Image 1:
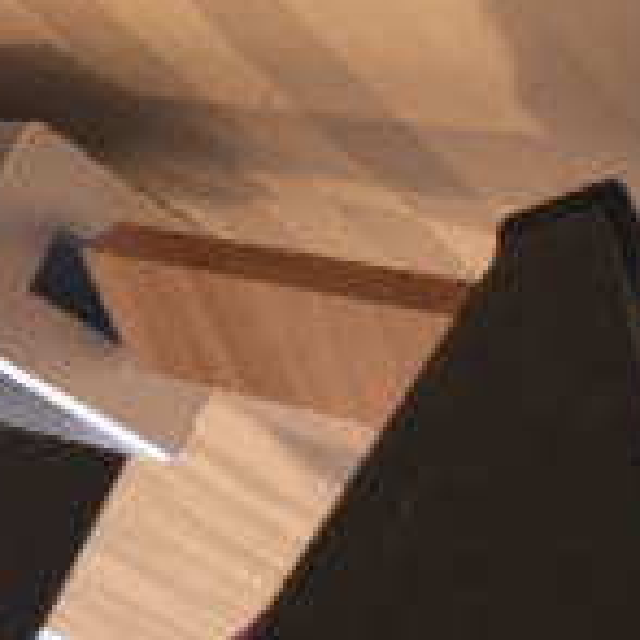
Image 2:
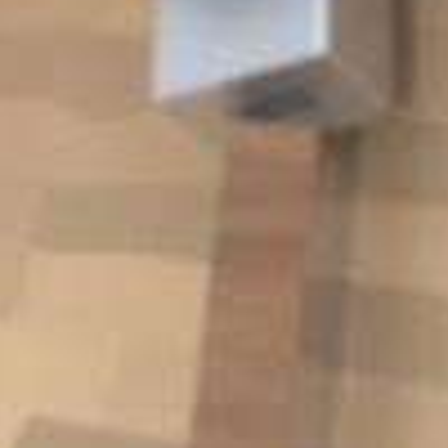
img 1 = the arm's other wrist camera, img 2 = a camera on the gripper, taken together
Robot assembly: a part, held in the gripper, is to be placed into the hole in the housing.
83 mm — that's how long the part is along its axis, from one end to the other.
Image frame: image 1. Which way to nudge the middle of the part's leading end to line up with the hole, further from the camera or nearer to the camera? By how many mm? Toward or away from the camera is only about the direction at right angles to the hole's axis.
0.1 mm nearer

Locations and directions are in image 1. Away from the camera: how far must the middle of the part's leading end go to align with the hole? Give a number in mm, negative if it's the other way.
-0.1

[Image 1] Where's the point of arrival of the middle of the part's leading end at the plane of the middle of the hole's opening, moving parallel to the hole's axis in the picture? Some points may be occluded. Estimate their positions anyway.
(109, 293)

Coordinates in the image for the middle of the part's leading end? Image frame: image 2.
(273, 130)

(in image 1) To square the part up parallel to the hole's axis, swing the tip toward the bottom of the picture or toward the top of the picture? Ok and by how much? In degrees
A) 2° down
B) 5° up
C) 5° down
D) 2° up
A

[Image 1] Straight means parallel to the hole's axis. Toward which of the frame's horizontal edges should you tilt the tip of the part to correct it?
Toward the bottom edge

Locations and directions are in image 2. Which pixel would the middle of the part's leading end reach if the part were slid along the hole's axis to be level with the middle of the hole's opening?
(273, 110)

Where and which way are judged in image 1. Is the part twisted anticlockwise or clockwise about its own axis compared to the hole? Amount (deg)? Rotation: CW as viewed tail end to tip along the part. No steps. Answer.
31° clockwise

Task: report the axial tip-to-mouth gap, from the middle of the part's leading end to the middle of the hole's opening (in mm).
2.6

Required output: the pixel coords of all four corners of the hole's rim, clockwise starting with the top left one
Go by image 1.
(60, 225), (184, 302), (152, 365), (27, 290)

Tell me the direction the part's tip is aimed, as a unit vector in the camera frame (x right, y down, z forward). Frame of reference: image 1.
[-0.71, -0.14, 0.69]

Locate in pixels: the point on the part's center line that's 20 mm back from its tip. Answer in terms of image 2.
(255, 289)

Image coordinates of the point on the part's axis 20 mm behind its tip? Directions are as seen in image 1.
(291, 329)

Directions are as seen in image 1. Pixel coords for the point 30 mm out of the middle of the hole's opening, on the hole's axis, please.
(330, 328)

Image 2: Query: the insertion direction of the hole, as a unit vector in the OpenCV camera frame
[0.02, -0.91, 0.41]

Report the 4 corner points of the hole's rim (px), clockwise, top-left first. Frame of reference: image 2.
(216, 111), (305, 87), (328, 106), (240, 129)

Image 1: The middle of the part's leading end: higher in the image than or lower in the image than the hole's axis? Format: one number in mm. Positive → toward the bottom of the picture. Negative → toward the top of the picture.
-0.3

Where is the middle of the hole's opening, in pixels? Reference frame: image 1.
(107, 296)

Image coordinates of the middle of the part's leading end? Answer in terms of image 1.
(126, 295)

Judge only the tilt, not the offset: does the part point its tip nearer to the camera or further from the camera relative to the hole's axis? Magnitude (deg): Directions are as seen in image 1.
5° nearer

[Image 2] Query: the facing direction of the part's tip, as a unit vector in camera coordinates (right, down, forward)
[0.10, -0.92, 0.37]

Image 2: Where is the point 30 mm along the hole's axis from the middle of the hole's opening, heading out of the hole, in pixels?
(267, 347)

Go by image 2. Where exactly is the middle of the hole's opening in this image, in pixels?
(272, 109)
